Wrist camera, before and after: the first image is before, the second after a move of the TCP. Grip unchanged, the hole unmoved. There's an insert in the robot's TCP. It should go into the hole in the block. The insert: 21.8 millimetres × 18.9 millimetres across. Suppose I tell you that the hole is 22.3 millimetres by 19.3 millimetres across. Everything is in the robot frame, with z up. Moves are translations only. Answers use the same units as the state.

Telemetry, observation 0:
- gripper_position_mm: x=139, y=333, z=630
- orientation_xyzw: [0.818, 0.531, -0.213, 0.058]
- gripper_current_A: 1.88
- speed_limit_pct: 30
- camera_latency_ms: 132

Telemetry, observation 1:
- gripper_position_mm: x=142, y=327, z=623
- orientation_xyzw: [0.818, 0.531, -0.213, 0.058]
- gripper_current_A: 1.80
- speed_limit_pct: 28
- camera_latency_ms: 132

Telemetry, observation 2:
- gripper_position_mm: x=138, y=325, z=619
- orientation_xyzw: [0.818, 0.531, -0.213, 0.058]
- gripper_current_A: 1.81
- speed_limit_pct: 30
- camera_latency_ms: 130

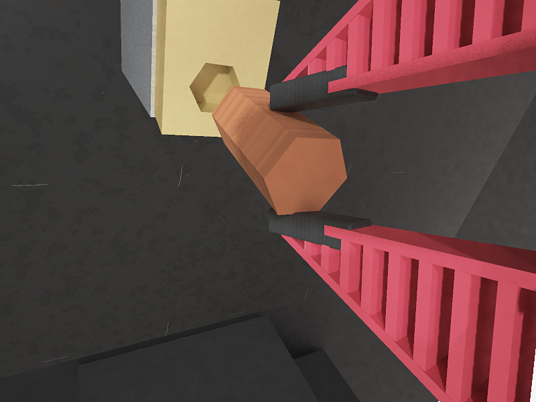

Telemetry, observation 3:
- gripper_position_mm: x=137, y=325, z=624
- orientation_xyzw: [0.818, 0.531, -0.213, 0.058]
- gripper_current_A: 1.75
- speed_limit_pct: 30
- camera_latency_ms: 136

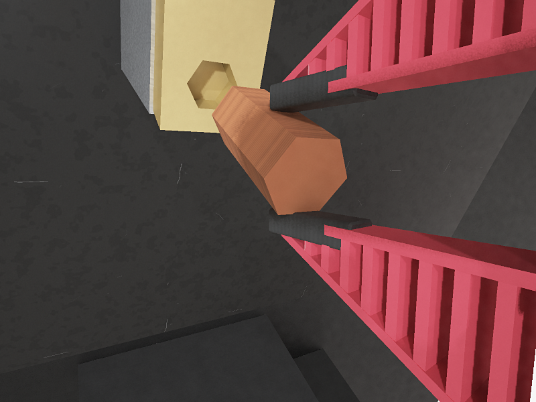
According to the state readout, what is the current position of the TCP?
x=137, y=325, z=624
